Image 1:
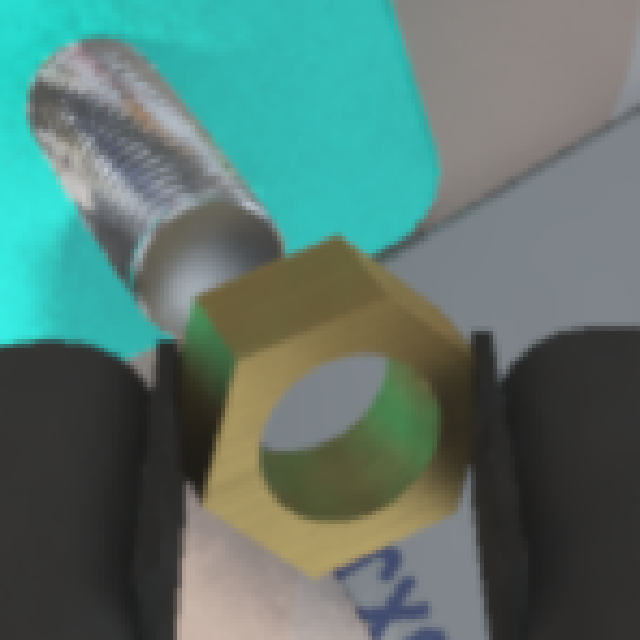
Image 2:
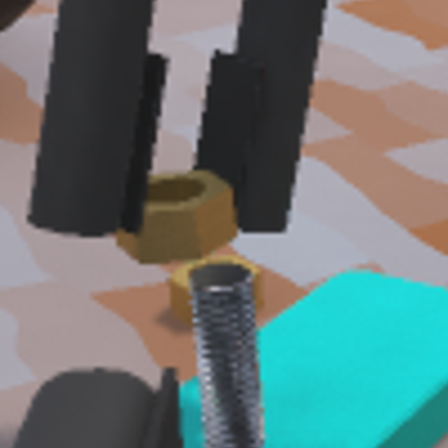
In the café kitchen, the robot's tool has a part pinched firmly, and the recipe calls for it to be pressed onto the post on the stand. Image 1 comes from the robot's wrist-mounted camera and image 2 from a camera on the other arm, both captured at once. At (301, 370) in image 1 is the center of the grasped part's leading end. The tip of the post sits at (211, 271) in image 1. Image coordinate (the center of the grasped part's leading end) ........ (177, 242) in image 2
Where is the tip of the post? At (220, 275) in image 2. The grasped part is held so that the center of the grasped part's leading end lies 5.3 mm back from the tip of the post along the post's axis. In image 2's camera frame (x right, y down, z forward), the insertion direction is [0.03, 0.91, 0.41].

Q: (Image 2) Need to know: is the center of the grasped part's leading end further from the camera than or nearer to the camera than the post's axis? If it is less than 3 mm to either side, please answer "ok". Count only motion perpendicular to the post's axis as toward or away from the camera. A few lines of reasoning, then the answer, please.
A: Image 2: leading end at (177, 242), post at (220, 275)
Image 1: leading end at (301, 370), post at (211, 271)
Let g be the gap along the axis, d the offset away from image 2's camera, and s the offset to the right in image 2
s ≈ -6.0 mm
In image 2 it looks 5.5 mm out along the axis: 0.91 g + 0.42 d + 0.01 s = 5.5
In image 1 it looks 1.0 mm across the axis (right is positive): -0.9 d - 0.43 s = 1.0
Solving: g = 5.3 mm, d = 1.8 mm
=> ok
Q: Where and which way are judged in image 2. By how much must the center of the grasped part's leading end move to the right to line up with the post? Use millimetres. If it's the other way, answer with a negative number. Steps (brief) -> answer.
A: Leading end at (177, 242), post at (220, 275)
Gap along the axis ≈ 5.3 mm
Pushed straight on, it lands at (180, 273)
Its miss has a component of 39.6 px to the left
Scale that way ≈ 6.57 px/mm
Offset = 39.6 / 6.57 = 6.0 mm
=> 6.0
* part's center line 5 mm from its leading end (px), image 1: (329, 410)
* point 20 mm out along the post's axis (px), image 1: (313, 417)
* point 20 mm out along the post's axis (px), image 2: (210, 153)
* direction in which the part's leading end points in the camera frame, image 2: [0.07, 0.92, 0.39]
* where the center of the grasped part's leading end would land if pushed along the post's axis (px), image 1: (275, 334)
